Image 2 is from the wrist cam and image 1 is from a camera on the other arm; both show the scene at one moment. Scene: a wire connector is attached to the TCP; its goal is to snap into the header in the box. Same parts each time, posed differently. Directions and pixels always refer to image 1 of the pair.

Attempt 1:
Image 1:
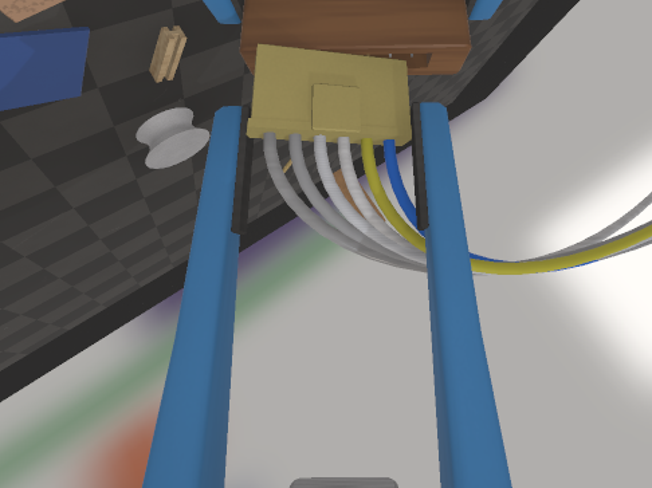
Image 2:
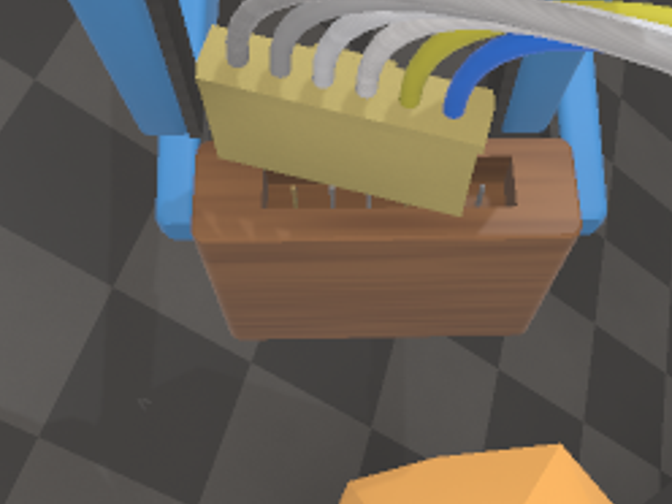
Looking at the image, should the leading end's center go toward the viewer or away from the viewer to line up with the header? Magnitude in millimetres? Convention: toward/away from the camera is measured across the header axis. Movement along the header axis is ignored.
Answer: away, 3 mm
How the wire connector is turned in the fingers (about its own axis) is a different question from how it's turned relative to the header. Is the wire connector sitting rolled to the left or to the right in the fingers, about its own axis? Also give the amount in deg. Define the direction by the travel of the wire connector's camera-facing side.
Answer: right, 16°
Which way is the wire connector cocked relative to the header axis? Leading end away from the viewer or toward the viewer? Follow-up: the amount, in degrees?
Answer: 0°
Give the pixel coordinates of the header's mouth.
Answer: (357, 62)
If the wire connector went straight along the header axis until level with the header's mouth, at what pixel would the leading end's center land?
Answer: (331, 57)

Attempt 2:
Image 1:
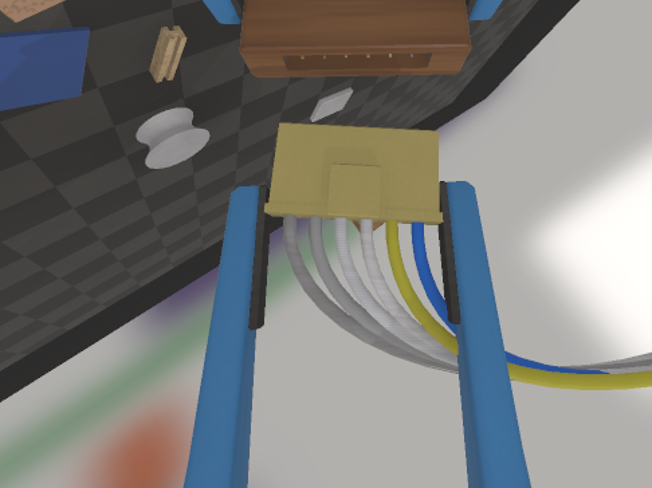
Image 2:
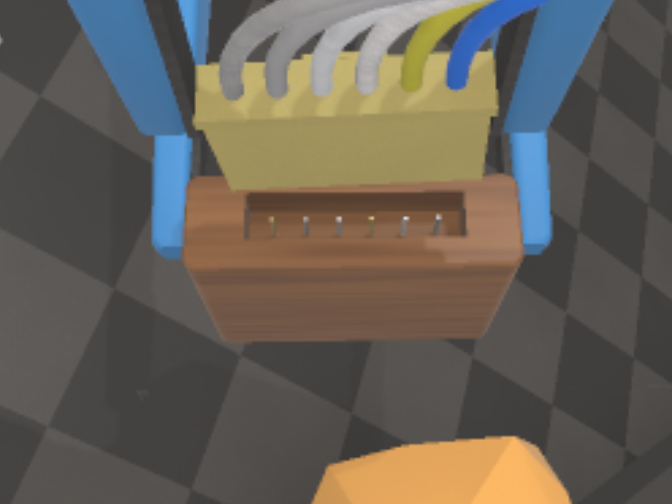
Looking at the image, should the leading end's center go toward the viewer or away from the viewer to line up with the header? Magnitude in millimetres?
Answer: 0 mm
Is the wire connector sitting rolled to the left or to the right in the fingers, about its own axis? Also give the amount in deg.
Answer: 0°
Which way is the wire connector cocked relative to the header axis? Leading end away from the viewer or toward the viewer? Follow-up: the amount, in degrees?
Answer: 0°
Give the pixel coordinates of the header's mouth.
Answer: (357, 62)
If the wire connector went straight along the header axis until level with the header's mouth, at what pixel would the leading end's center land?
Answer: (357, 61)

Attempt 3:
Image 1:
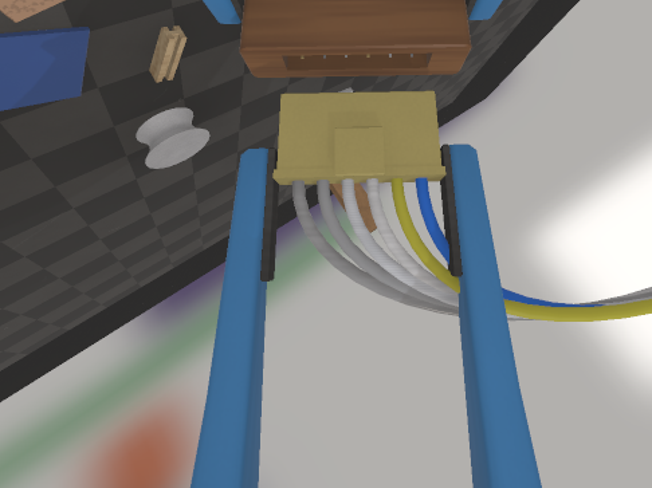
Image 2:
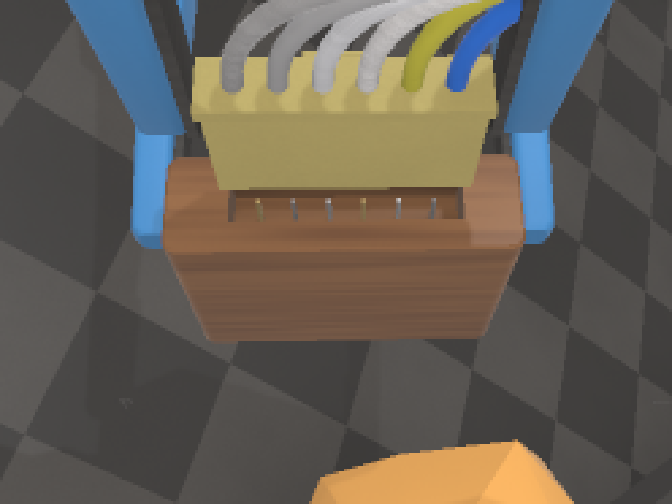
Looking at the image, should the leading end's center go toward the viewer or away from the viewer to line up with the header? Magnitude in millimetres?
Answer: 0 mm
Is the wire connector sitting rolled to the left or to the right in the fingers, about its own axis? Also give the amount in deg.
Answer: 0°
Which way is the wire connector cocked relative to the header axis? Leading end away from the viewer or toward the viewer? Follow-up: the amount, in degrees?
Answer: 0°
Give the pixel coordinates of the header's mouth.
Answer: (357, 62)
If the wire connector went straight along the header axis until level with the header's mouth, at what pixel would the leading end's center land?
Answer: (357, 62)

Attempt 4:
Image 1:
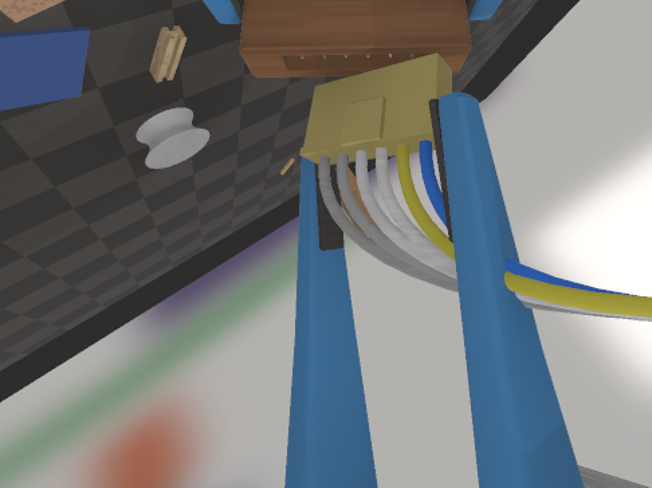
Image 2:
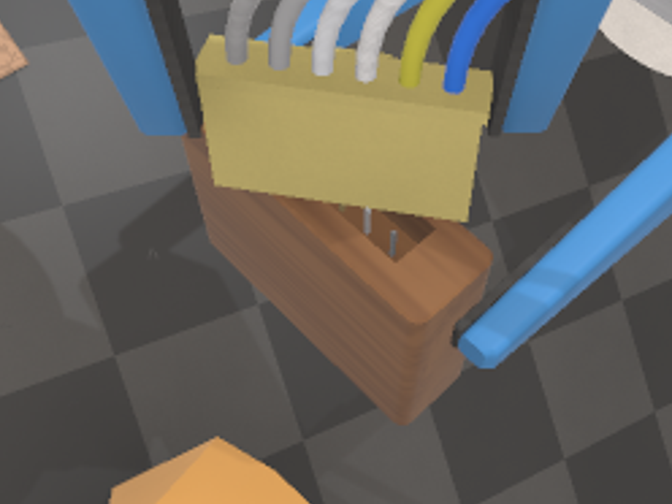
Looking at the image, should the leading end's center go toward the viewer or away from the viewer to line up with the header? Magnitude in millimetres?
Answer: toward, 2 mm
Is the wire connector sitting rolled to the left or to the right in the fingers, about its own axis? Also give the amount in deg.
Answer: right, 12°
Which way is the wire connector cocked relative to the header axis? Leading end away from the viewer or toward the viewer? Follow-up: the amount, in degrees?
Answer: away, 8°
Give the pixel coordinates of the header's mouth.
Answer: (357, 62)
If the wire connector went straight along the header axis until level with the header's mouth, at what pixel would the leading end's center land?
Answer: (378, 65)

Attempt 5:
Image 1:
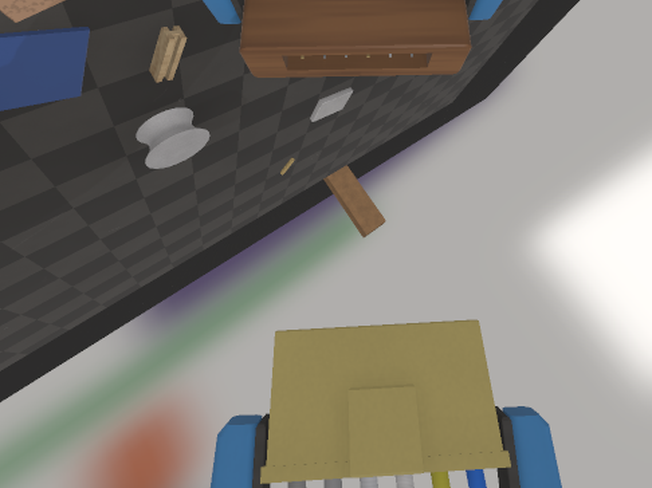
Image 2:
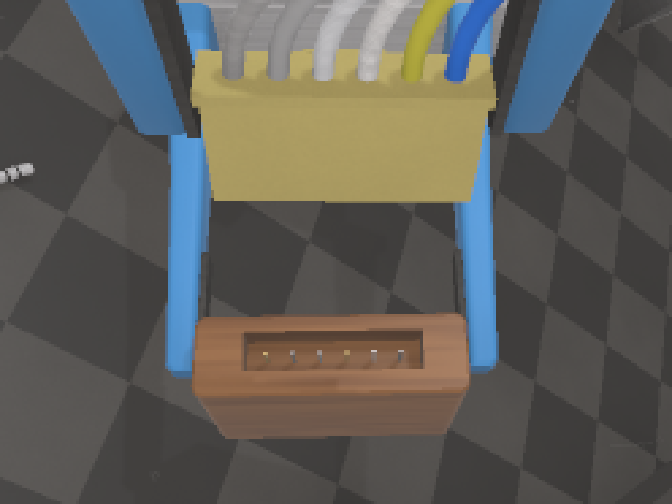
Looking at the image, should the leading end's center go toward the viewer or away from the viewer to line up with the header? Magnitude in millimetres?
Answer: away, 8 mm
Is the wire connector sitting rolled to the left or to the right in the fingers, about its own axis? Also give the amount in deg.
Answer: 0°
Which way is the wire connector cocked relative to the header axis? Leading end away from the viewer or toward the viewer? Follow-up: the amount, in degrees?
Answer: away, 14°
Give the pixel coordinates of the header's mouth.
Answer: (357, 62)
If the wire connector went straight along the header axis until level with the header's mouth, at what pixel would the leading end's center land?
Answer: (368, 47)
